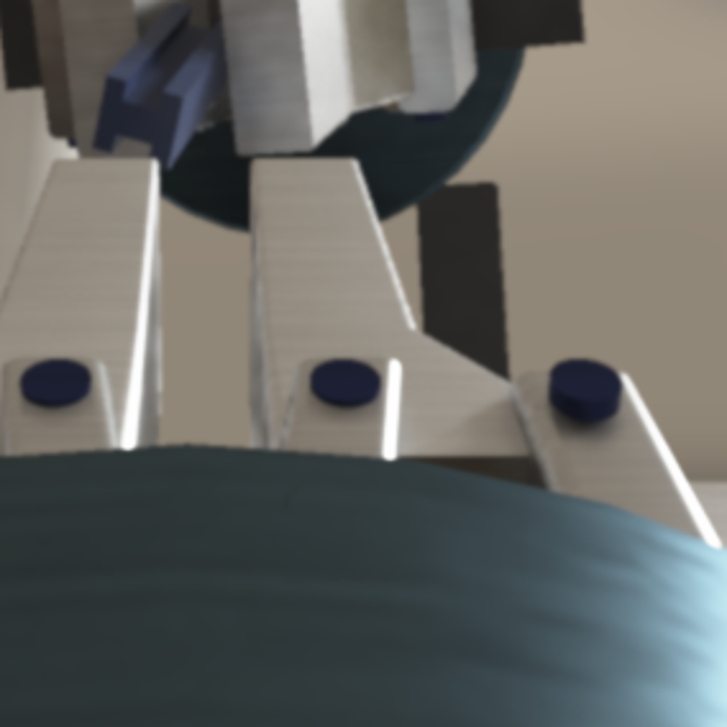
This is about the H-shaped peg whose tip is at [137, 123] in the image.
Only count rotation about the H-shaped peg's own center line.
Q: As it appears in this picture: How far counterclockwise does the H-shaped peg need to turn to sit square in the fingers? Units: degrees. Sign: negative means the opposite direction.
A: 21
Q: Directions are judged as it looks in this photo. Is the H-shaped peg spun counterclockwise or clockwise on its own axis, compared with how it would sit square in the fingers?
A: clockwise
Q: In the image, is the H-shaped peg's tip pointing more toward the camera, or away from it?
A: toward
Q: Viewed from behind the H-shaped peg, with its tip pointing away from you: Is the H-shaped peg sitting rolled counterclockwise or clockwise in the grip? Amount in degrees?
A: 21° counterclockwise
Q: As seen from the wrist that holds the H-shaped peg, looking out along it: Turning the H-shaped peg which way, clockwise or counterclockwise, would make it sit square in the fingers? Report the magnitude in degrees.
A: 21° clockwise
